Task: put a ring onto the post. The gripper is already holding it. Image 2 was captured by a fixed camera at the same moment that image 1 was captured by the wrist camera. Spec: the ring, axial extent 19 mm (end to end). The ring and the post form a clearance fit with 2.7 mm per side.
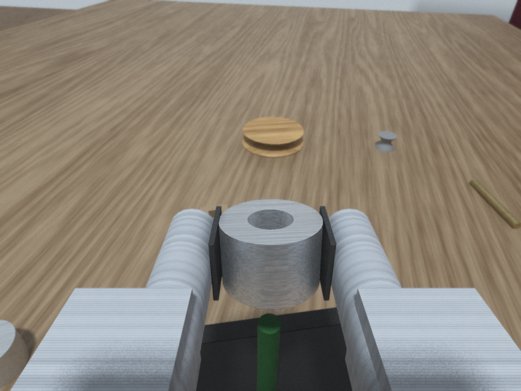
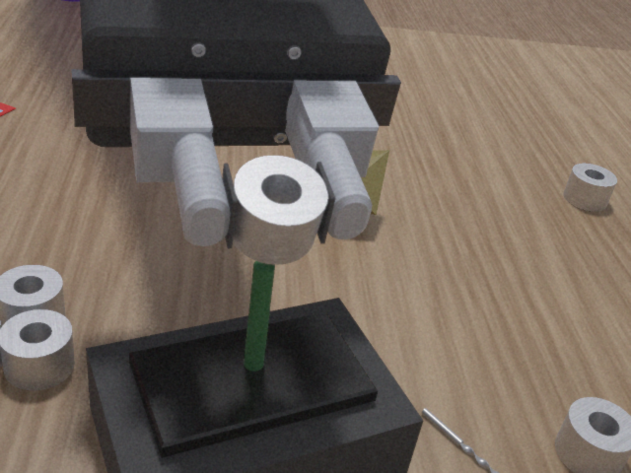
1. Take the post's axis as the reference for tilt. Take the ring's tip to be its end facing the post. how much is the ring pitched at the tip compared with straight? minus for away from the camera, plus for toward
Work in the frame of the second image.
-13.7°
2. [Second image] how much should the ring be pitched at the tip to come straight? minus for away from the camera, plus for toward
+13.7°
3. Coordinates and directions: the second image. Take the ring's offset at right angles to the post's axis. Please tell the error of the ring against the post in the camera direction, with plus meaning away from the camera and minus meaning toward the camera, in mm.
-3.5 mm
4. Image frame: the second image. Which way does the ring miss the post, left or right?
right
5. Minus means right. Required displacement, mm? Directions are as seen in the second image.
0.9 mm
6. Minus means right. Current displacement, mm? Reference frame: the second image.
-0.9 mm
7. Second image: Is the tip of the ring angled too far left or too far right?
Too far left
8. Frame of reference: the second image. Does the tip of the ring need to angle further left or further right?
Further right
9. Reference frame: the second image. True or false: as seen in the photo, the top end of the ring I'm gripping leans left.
False
